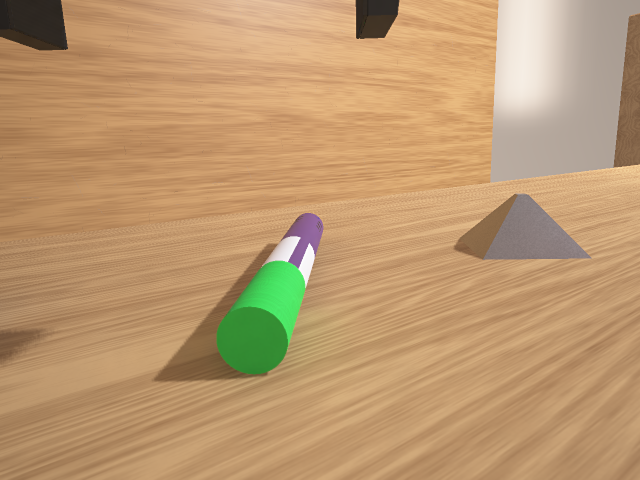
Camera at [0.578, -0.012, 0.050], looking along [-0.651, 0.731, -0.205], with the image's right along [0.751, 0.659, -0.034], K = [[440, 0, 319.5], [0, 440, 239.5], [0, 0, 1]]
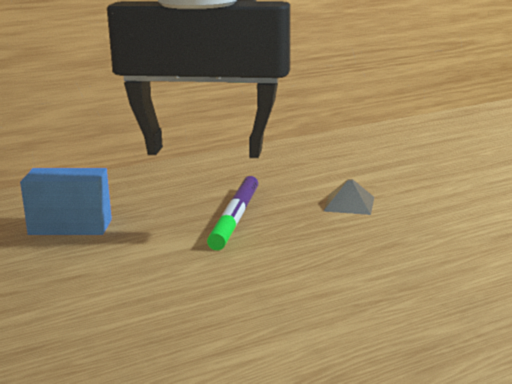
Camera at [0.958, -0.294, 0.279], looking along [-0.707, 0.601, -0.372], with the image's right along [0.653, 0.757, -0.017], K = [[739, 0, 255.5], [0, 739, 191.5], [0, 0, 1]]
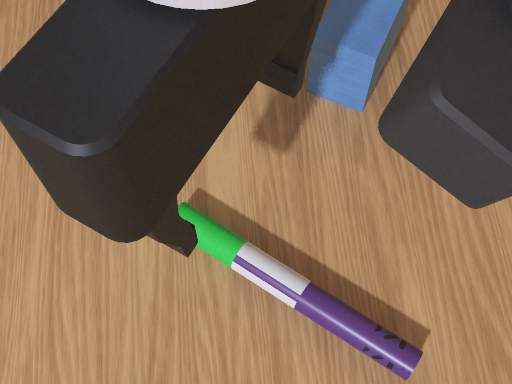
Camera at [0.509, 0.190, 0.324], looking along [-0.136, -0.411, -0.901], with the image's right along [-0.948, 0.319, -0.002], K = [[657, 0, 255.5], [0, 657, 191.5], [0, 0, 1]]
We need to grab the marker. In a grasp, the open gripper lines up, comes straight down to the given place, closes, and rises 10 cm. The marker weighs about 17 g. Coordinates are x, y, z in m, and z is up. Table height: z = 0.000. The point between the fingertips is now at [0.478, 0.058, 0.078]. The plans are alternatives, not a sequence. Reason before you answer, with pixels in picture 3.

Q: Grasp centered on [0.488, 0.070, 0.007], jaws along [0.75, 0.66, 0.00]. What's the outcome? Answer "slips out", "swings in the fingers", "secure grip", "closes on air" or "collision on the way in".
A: Open fingertips: [180, 310] and [260, 186]
Their height above the table: 0.007 m
Way in: clear.
The fingers overlap it by 0.009 m from their tips.
Width at the pads: 0.016 m
Once gripped, the pads press on it head-on.
Weight: about 17 g
Center of mass: [289, 286], 0.038 m horizontally from the middle of where it's gripped
The pads can hold that.
Answer: secure grip

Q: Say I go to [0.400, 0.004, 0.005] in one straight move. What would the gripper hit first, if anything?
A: Path of the gripper's tip: [227, 155] to [333, 100]
Height above the table: 0.078 m to 0.005 m
After 0.060 m, a finger hits the plastic block at [316, 36].
Answer: The plastic block

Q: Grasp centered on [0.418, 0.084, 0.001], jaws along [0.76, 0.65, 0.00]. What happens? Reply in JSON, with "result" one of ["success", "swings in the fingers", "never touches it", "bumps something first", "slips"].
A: Open fingertips: [321, 297] and [389, 177]
Their height above the table: 0.001 m
Way in: a finger hits the marker at [337, 311].
Answer: {"result": "bumps something first"}

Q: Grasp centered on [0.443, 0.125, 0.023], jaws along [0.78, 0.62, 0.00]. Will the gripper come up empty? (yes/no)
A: Open fingertips: [304, 381] and [387, 242]
Their height above the table: 0.023 m
Way in: clear.
Between the pads: nothing. They close 0.007 m short of it.
Answer: yes

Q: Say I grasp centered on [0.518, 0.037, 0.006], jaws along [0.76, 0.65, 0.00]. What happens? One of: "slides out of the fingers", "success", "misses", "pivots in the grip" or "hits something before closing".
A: Open fingertips: [104, 271] and [189, 153]
Their height above the table: 0.006 m
Way in: clear.
Between the pads: nothing. They close 0.004 m to the side of it.
Answer: misses
